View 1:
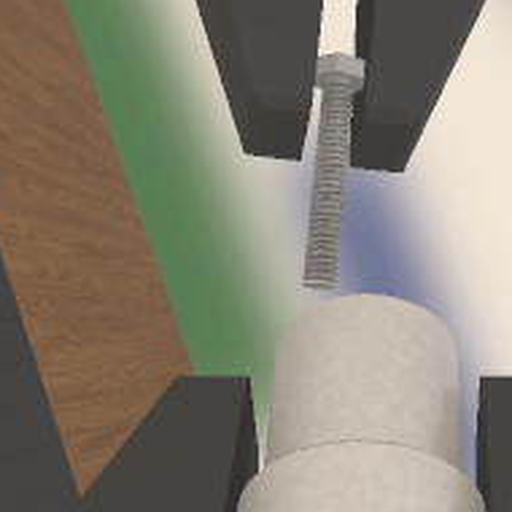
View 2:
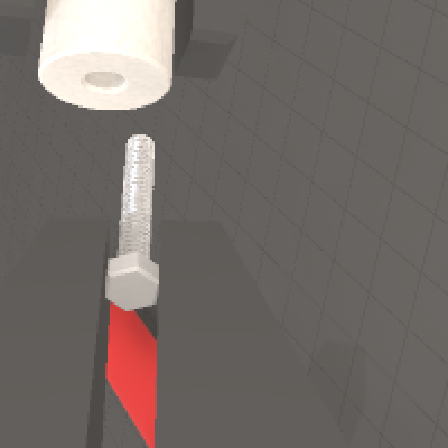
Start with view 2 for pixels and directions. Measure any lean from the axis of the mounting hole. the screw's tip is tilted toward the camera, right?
no

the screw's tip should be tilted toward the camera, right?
yes

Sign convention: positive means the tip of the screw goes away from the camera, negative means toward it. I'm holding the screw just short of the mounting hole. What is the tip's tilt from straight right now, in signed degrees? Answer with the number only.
30

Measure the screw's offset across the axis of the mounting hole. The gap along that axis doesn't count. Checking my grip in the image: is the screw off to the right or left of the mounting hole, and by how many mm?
Right, 4 mm

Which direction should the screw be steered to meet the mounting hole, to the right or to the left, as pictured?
It should be steered to the left.

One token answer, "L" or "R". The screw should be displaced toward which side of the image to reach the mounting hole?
L
